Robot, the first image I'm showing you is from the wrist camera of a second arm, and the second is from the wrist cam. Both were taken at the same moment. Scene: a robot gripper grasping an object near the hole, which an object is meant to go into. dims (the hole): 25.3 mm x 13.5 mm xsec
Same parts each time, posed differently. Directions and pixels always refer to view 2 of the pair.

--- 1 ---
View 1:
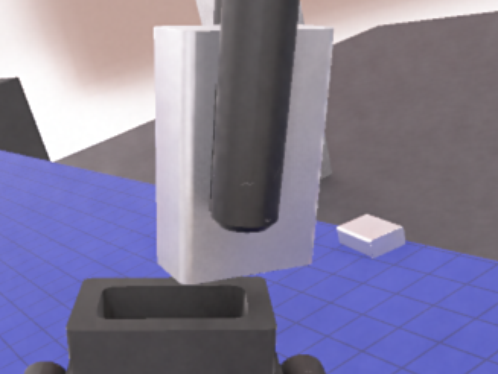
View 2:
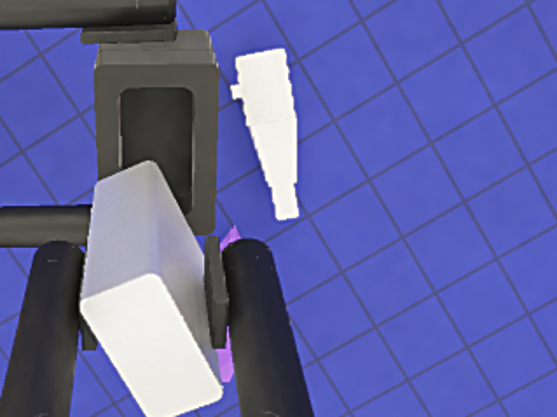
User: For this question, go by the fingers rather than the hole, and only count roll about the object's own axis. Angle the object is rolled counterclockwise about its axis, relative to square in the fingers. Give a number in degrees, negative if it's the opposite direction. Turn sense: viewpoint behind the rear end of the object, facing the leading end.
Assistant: 25
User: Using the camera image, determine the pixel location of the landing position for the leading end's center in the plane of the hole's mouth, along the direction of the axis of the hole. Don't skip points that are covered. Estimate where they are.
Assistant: [151, 206]
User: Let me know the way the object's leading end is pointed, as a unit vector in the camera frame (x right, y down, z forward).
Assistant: [-0.01, -0.47, 0.88]

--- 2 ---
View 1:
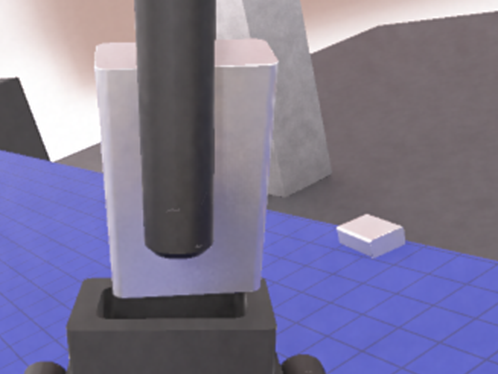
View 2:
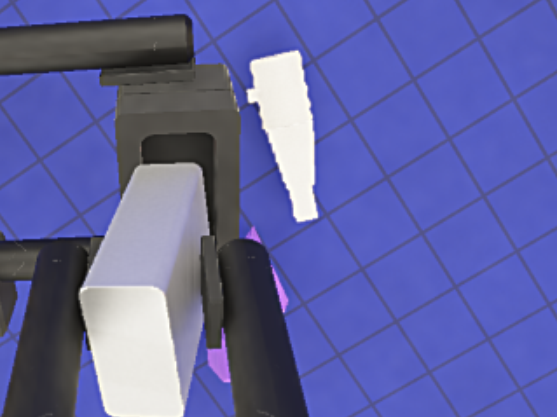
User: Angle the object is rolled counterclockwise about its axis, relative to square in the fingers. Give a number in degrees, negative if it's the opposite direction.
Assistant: 7
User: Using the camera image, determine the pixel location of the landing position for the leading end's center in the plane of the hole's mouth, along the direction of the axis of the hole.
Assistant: [174, 207]
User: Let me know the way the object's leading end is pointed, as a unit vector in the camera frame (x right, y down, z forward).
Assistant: [0.19, -0.50, 0.84]
